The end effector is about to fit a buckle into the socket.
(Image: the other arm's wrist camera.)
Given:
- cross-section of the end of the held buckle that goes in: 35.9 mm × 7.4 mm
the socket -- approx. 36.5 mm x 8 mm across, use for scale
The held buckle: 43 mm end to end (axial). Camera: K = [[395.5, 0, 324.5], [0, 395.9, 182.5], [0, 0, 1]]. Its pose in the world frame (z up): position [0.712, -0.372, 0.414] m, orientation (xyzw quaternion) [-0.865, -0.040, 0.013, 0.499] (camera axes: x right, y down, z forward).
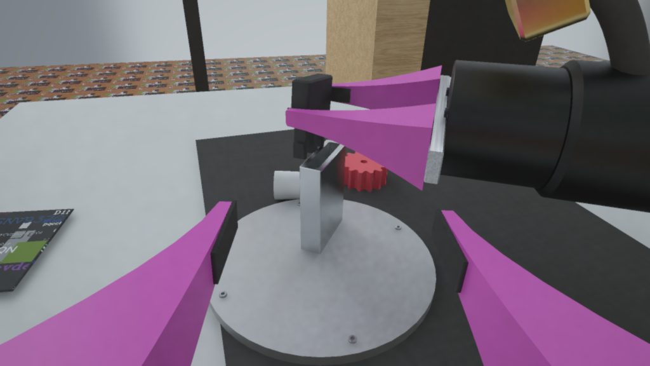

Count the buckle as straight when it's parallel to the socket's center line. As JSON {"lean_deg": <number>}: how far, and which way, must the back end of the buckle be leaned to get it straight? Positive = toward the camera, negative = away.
{"lean_deg": 8}

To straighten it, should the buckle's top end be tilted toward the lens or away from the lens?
Toward the lens, 8 degrees.

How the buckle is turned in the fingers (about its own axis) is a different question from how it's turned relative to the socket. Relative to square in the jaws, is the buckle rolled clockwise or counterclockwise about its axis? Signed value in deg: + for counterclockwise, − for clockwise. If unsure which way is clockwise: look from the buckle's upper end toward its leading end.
-4

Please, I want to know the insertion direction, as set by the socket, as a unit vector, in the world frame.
[0.00, 0.00, -1.00]

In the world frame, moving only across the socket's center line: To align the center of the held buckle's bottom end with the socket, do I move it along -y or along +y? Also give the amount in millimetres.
2.8 mm +y

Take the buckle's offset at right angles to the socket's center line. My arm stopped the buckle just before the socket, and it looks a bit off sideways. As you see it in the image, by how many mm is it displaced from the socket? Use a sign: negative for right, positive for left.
+9.0 mm

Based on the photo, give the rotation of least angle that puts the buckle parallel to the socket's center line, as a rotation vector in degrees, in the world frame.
[9, -3, 0]

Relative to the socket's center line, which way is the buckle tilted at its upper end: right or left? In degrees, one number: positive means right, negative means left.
3

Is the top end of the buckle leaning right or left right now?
Right
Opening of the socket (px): (324, 154)
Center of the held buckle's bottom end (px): (309, 151)
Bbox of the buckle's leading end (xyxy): [292, 143, 324, 159]
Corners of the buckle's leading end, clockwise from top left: (292, 157), (313, 143), (324, 145), (304, 159)
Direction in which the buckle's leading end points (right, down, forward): [-0.07, 0.93, 0.37]
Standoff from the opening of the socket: 2.7 mm
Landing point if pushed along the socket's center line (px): (309, 155)
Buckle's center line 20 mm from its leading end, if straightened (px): (309, 119)
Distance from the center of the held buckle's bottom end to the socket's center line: 9.2 mm
